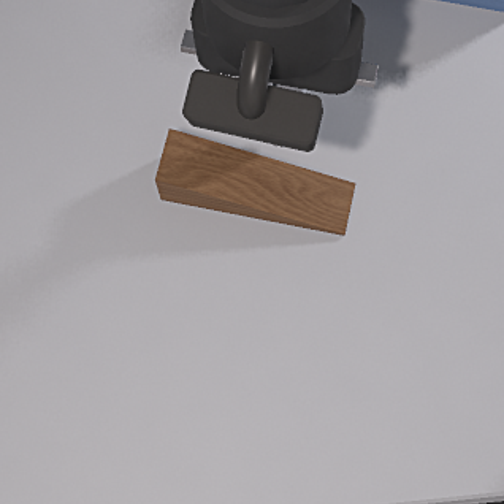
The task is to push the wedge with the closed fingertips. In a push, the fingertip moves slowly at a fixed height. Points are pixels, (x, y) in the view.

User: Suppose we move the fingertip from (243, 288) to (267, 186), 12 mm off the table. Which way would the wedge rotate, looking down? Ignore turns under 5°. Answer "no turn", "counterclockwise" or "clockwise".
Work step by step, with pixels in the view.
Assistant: In the view, it goes mostly up.
The center of mass is at (232, 180).
The push's line passes right of the center of mass.
Pushing up, right of the center of mass, turns it counterclockwise.
Answer: counterclockwise
